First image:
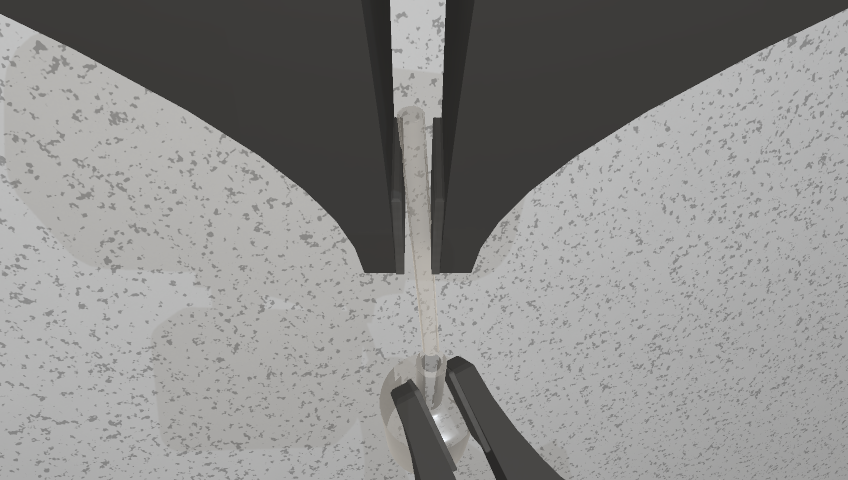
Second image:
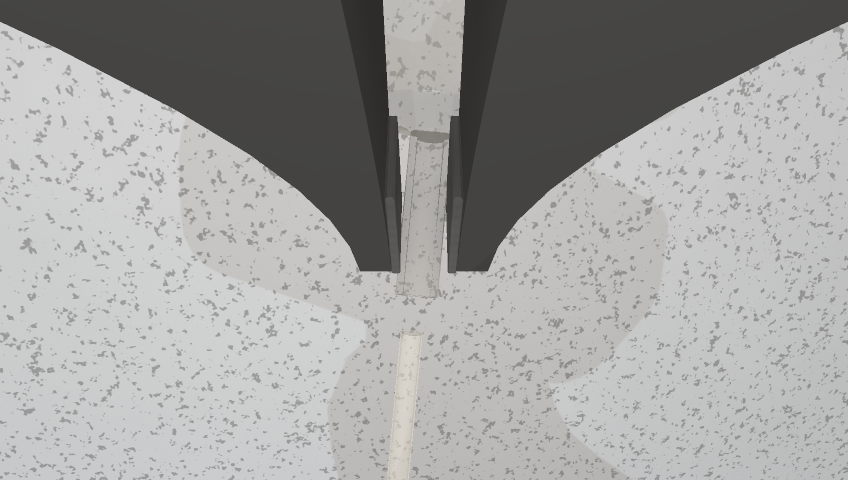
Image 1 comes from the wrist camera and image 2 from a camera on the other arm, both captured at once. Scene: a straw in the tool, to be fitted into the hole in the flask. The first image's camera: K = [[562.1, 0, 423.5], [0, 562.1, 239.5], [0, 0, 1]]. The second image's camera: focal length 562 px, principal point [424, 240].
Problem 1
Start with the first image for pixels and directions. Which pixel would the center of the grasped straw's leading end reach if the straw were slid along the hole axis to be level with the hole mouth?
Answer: [430, 358]
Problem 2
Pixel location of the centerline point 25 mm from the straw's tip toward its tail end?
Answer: [426, 293]
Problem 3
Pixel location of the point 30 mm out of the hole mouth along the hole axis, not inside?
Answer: [434, 315]
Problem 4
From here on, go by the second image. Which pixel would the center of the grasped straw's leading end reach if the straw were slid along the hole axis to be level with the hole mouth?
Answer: [414, 295]
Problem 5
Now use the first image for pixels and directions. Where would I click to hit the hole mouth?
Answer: [431, 362]
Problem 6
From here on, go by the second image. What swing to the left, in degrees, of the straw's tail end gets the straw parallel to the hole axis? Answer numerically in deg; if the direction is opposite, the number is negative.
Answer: 0
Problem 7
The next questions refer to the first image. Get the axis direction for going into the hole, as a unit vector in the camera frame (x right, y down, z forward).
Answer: [-0.01, 0.52, 0.85]
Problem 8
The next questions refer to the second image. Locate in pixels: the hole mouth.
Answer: [416, 296]
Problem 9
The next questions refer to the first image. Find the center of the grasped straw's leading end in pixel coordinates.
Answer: [431, 348]
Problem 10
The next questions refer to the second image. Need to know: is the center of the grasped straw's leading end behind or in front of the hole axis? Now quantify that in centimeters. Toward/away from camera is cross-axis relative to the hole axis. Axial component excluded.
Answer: 0.1 cm behind
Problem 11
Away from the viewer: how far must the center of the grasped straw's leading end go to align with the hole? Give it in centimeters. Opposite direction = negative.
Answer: -0.1
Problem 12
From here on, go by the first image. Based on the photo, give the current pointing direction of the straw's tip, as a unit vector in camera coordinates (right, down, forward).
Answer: [0.05, 0.63, 0.78]
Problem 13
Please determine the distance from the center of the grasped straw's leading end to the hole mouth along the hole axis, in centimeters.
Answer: 0.7
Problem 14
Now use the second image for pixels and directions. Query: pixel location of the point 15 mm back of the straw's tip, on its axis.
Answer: [404, 409]
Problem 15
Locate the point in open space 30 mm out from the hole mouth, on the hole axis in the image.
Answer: [401, 457]
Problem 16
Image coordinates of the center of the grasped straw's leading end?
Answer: [411, 332]
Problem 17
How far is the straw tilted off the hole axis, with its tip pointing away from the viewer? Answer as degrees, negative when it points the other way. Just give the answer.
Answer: -8
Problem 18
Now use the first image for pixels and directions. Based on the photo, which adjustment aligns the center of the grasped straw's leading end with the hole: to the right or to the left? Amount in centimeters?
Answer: 0.0 cm
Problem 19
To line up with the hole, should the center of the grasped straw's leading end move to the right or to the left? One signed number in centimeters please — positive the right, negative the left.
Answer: 0.0
